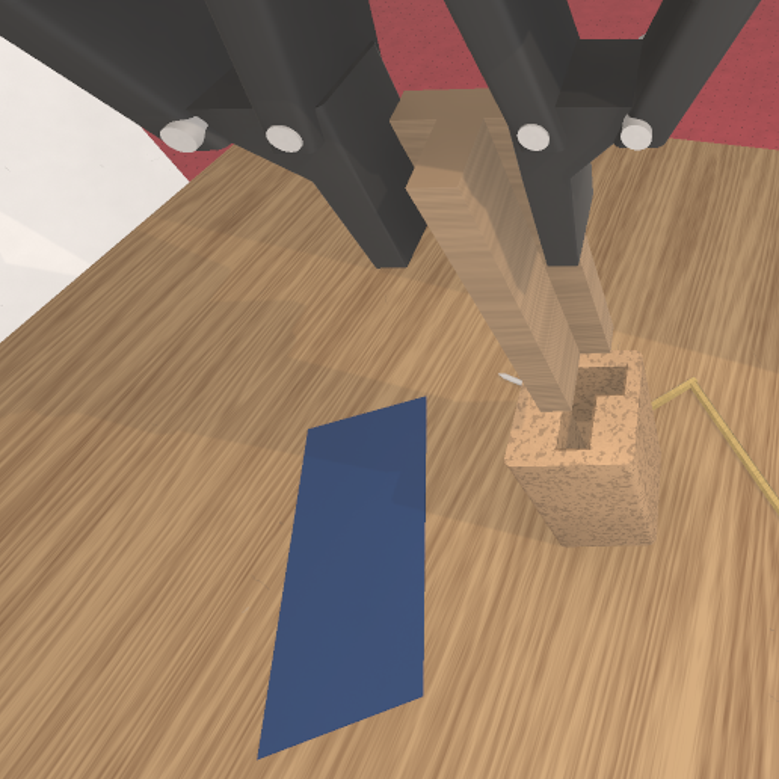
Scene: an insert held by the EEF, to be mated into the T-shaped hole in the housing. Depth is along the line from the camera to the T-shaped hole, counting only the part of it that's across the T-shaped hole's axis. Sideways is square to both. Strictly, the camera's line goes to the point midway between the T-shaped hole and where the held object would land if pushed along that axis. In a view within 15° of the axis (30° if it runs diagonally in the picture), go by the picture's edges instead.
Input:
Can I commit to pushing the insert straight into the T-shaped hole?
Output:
Not yet. Tilt the insert's tail end 2.0° to the right, pivoting on its lower end. Then slide it straight in.
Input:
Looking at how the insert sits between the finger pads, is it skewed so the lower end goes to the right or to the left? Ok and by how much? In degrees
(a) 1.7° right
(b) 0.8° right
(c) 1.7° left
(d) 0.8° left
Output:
a
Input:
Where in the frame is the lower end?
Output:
(563, 367)
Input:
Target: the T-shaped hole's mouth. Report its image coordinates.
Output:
(577, 404)
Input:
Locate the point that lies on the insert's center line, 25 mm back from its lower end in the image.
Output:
(541, 320)
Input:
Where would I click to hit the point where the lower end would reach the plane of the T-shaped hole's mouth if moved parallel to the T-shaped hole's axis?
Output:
(577, 405)
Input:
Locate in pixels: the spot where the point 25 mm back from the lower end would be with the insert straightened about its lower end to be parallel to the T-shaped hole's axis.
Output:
(543, 316)
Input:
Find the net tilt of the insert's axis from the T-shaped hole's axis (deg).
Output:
2.9°
